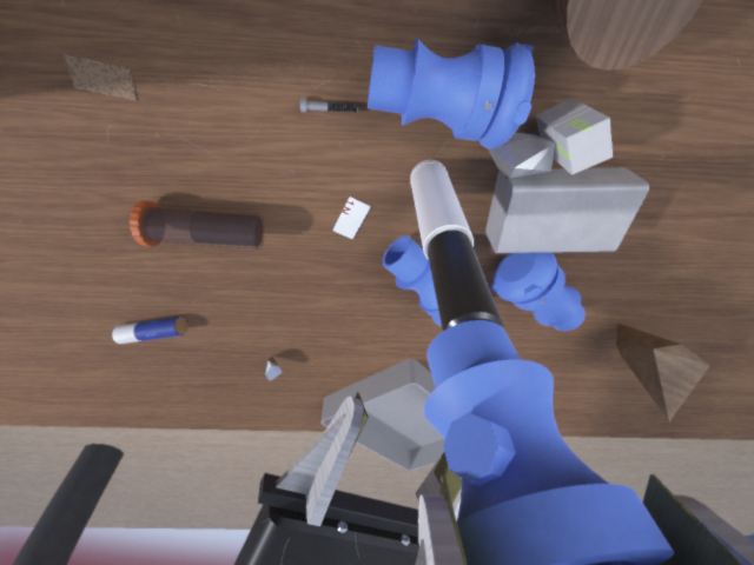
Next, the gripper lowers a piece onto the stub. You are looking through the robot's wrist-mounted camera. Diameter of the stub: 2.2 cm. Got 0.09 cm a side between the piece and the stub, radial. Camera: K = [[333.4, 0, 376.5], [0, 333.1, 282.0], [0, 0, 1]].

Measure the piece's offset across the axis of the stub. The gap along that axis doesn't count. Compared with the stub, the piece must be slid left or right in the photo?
Right
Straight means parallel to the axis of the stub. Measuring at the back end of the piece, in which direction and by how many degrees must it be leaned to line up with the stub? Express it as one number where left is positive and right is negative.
+6°
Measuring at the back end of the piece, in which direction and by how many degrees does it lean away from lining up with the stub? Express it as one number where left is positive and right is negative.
-6°
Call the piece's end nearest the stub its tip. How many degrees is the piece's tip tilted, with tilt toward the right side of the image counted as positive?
-6°
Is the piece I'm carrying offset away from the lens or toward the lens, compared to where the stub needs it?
It's offset toward the lens.
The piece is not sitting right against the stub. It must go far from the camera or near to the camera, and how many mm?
Far from the camera, by 3.9 mm.
